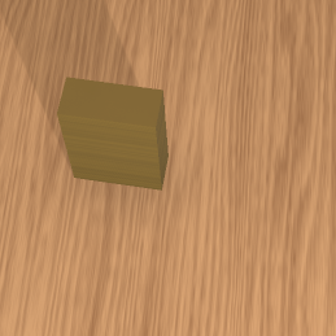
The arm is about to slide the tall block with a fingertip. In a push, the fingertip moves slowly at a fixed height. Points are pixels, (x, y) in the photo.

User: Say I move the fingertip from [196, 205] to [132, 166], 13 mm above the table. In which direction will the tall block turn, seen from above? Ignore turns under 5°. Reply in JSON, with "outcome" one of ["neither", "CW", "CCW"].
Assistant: {"outcome": "neither"}
